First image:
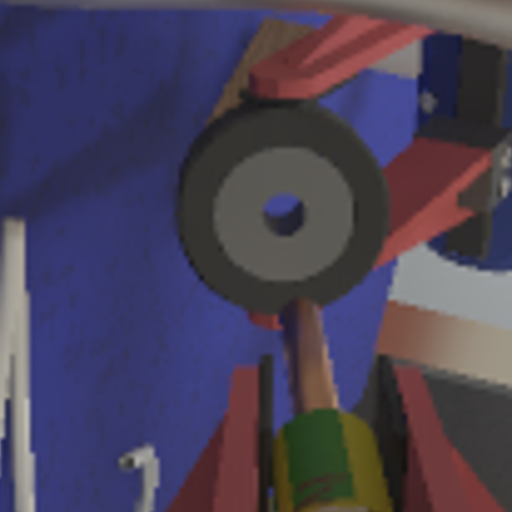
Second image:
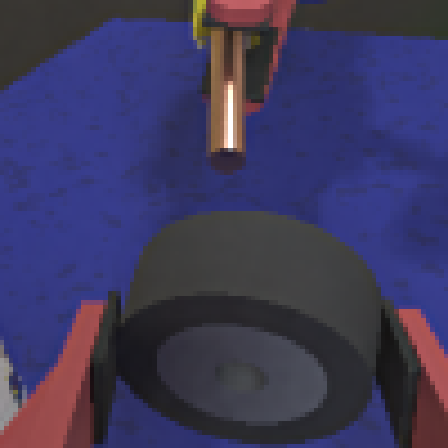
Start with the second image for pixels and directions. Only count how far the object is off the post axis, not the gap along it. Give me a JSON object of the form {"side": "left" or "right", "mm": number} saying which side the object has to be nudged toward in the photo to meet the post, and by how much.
{"side": "left", "mm": 4.5}
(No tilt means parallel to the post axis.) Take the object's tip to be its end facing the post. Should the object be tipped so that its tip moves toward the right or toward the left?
Its tip should move toward the left.
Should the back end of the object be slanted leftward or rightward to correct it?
It should be slanted rightward.
